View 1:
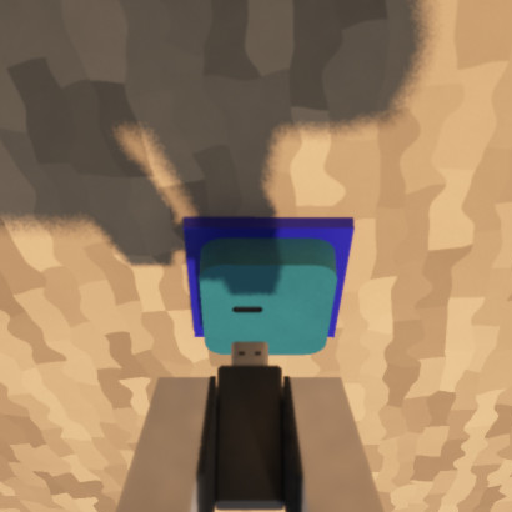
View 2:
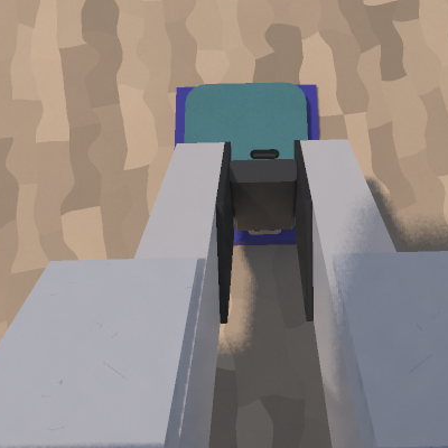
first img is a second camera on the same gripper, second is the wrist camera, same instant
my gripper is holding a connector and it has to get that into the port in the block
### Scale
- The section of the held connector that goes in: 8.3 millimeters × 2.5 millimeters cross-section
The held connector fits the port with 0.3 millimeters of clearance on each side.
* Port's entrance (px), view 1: [247, 309]
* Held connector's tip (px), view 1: [249, 344]
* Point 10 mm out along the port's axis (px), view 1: [247, 338]
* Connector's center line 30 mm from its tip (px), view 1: [249, 466]
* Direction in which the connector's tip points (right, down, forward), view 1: [0.00, -0.86, 0.51]
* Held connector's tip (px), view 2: [264, 229]
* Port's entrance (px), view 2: [264, 154]
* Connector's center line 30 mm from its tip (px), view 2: [263, 185]
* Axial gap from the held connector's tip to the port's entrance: 34.9 mm
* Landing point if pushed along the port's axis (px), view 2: [265, 268]
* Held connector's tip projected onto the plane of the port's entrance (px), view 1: [249, 226]

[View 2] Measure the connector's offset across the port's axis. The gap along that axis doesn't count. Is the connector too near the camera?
Yes

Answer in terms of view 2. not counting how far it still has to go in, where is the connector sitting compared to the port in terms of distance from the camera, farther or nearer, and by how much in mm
nearer, 35.3 mm

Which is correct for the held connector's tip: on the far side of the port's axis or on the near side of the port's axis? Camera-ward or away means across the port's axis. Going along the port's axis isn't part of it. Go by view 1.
Near side

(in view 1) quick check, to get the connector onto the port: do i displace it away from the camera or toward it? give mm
away from the camera, 35.3 mm

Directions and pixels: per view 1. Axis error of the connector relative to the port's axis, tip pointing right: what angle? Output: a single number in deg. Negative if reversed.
0.0
